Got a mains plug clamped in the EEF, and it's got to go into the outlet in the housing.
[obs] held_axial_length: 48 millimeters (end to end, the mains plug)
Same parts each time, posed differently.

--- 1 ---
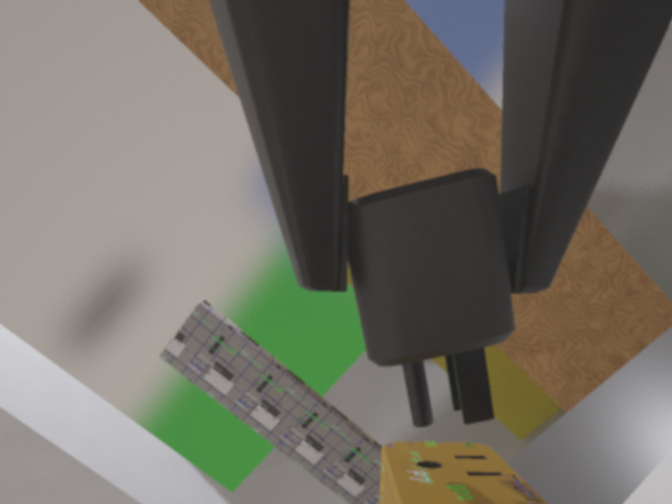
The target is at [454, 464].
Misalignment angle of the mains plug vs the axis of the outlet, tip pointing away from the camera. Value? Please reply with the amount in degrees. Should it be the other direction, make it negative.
4
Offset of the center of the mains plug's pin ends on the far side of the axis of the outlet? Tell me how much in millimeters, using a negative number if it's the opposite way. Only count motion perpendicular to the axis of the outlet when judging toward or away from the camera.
-1.4
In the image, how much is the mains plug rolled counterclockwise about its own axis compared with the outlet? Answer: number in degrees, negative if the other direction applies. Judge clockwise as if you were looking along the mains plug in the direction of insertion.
-2
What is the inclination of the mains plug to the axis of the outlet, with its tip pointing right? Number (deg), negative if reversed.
13
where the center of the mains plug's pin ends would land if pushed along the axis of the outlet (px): [446, 466]

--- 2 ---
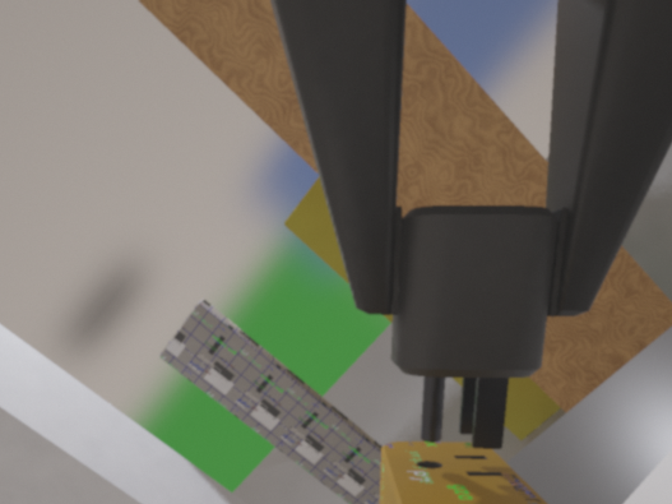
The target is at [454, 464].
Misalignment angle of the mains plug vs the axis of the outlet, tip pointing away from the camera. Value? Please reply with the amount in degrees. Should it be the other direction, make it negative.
0
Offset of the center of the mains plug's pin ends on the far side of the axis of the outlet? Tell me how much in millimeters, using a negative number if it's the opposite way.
0.0
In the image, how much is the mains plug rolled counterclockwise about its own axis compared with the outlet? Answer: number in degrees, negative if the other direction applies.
0
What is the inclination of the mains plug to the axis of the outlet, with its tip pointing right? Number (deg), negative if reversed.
0
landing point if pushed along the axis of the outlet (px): [454, 464]

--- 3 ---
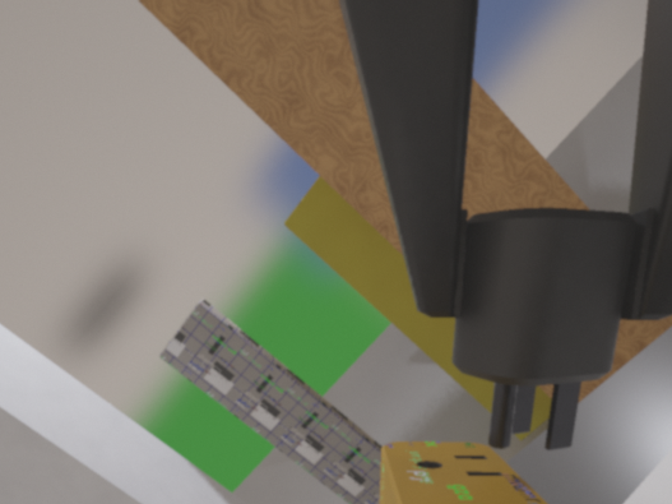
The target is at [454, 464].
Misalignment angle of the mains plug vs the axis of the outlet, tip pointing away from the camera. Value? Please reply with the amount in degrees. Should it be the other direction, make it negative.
3
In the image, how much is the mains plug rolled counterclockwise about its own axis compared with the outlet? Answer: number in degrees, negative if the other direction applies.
24
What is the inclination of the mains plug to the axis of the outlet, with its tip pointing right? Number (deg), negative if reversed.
-1
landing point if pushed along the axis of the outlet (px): [517, 466]

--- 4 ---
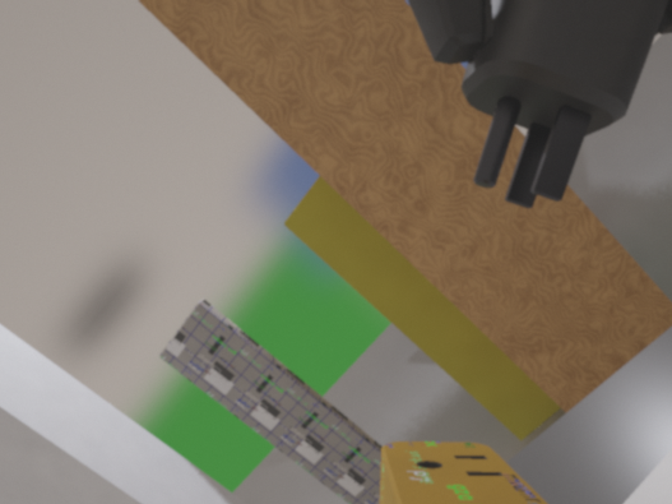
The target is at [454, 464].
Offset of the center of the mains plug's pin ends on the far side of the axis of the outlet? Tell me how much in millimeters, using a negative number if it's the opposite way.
5.9
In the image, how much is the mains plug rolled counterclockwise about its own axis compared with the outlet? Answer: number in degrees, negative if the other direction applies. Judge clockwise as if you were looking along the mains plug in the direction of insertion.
7
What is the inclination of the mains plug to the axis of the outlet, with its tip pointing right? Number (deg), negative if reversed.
-14
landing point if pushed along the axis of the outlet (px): [485, 460]

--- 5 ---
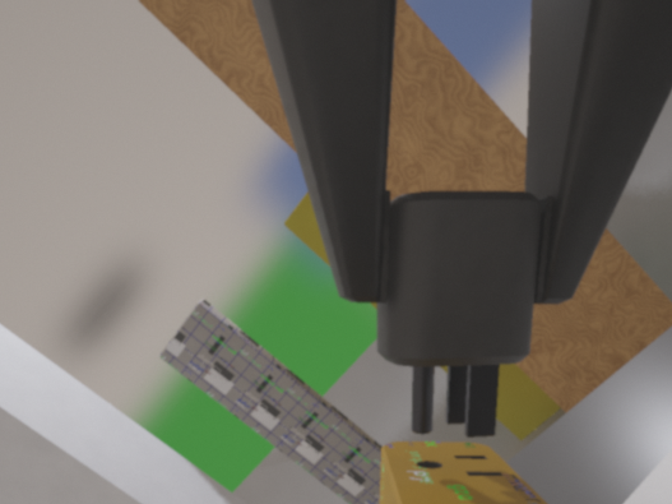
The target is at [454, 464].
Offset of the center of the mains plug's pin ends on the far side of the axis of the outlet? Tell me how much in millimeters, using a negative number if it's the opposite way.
-0.9
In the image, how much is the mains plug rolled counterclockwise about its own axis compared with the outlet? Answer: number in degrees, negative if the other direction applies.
8
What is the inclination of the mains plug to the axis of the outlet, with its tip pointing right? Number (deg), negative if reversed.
2
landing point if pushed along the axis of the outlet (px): [444, 465]

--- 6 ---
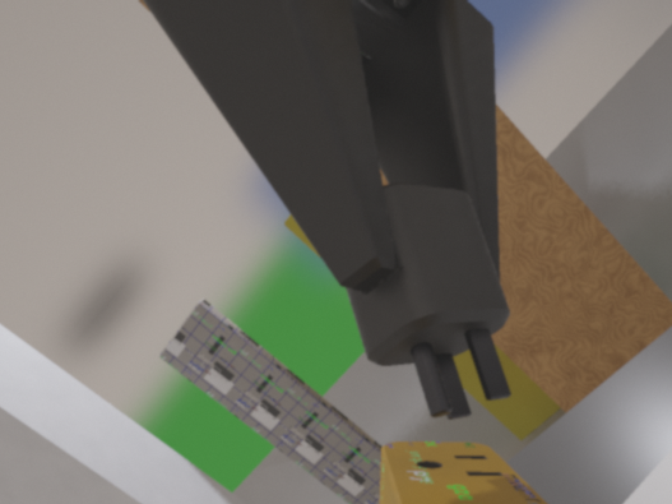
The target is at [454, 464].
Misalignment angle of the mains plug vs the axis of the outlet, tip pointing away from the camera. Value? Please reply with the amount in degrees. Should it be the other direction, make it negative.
-21
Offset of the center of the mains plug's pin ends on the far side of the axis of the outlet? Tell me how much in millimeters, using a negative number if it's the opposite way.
-3.4
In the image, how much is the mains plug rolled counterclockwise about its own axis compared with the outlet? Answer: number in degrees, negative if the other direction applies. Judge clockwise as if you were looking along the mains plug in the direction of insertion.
32
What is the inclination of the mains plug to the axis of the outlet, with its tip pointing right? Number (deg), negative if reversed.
21
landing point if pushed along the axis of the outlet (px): [457, 469]

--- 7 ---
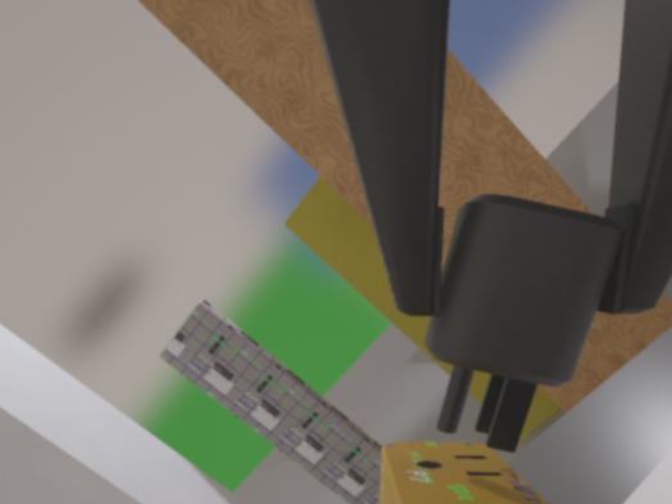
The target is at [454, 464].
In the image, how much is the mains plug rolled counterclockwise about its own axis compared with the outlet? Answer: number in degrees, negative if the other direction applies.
-3
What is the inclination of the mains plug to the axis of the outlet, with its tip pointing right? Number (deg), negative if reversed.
-12
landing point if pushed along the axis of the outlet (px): [468, 465]

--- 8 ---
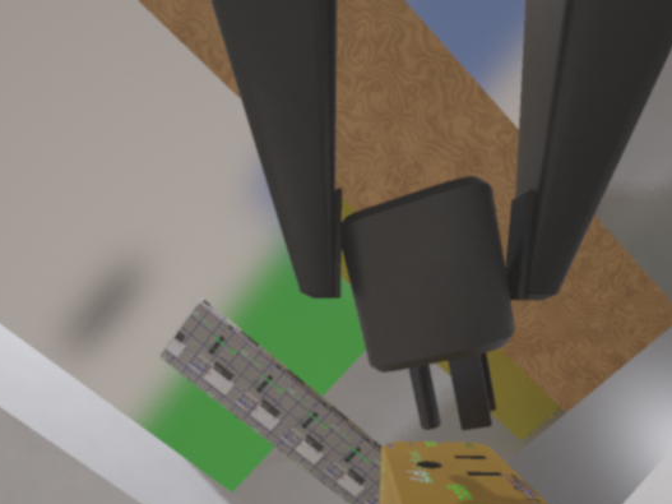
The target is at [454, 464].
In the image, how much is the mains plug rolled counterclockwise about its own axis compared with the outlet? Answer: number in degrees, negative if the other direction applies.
-20
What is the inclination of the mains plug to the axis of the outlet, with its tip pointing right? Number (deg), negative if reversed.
15
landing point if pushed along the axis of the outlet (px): [454, 464]
